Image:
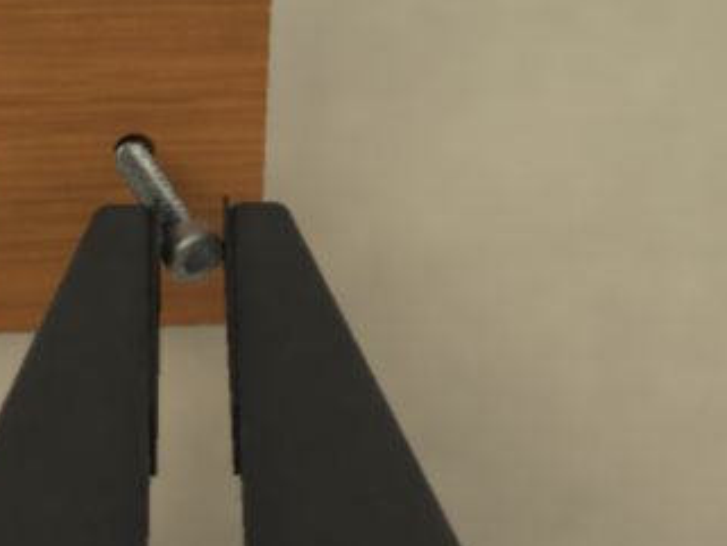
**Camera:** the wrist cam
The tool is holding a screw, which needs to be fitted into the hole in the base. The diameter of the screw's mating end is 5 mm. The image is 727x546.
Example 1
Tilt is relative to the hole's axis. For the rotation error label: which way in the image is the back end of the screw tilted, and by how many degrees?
Right, 18.0°
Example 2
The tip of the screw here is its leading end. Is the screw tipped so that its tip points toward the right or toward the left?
Its tip points toward the left.
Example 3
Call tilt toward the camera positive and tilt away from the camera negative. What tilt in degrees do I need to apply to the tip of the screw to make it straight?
-4.7°
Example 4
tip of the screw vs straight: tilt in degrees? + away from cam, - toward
-4.7°
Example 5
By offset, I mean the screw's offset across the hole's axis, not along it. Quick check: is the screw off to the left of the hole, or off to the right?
It's off to the left.
